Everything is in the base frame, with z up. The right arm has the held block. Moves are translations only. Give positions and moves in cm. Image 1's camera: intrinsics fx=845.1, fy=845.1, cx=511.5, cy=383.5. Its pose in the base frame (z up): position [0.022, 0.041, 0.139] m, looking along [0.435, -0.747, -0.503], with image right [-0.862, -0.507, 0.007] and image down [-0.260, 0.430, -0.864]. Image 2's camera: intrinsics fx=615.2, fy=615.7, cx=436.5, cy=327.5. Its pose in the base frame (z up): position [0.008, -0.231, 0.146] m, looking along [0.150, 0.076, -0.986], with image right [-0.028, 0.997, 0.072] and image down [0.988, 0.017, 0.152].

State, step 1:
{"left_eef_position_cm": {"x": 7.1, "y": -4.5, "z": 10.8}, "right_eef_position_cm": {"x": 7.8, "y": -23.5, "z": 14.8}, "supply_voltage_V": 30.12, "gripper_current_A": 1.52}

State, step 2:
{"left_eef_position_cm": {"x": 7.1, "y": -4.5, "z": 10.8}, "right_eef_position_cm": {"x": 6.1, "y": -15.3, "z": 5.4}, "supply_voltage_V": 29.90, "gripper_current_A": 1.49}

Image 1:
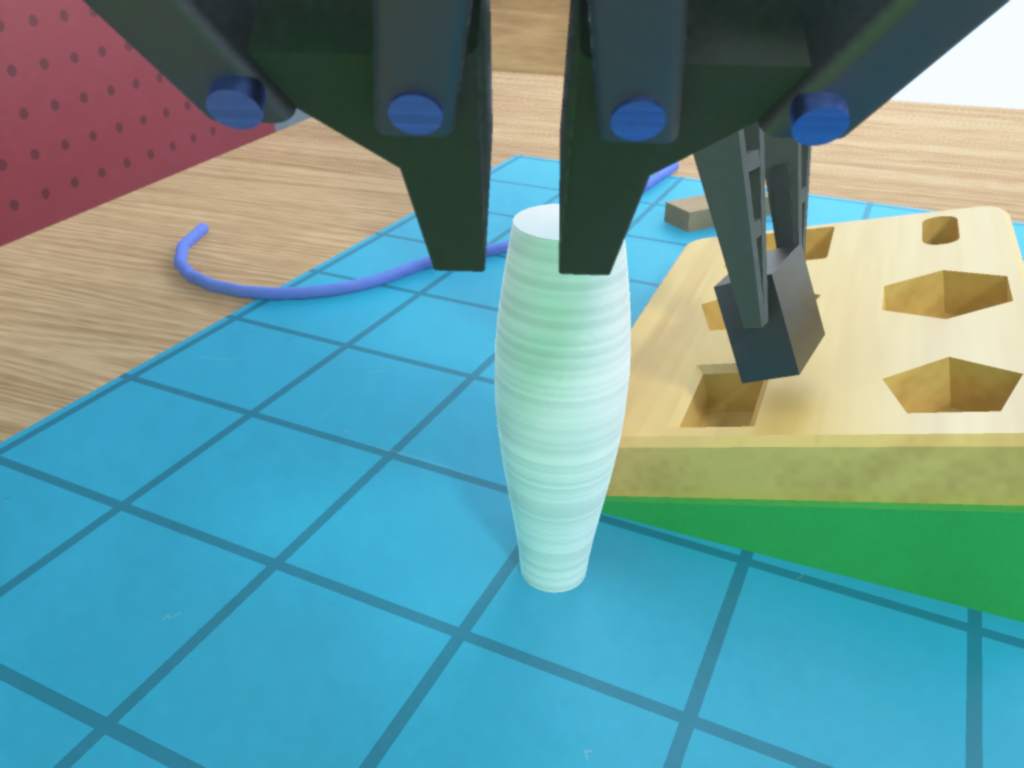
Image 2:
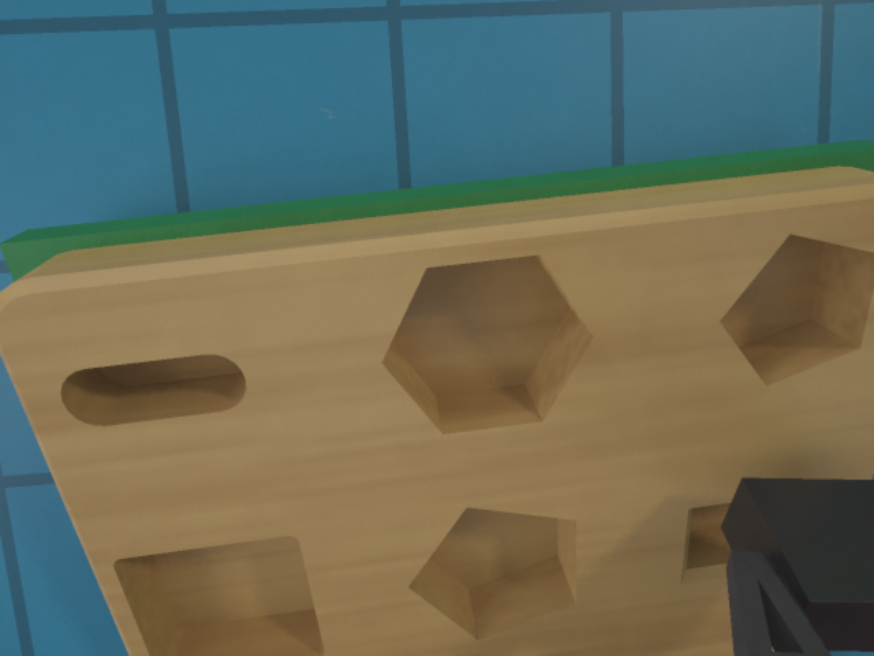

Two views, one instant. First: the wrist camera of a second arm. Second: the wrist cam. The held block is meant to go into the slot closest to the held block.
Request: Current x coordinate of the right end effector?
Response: 6.1
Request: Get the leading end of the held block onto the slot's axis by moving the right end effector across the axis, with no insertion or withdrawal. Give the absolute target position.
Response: {"x": 7.7, "y": -15.1, "z": 5.0}
